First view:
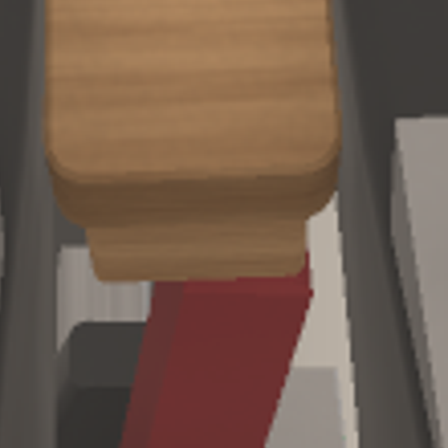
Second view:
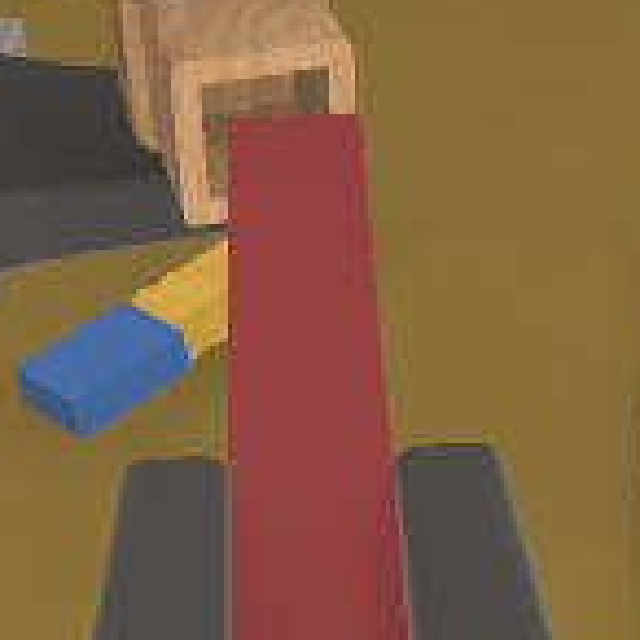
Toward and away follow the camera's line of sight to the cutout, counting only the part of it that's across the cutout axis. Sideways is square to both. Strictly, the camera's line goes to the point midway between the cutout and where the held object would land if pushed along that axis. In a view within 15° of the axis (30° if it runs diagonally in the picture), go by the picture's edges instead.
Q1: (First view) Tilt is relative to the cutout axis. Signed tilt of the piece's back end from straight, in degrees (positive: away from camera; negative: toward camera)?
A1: -12°
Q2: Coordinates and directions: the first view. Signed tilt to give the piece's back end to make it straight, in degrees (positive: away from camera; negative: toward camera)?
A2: +12°
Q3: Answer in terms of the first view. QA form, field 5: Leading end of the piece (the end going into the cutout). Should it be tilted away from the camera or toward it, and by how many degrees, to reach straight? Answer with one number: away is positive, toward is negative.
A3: -12°
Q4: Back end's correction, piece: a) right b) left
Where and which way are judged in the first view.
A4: a
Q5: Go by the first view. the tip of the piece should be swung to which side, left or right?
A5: left
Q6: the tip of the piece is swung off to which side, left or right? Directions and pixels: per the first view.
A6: right
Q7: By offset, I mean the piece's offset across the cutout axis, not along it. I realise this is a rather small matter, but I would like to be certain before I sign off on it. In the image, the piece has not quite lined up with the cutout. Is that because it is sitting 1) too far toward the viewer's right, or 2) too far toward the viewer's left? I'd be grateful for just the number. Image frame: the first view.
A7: 1
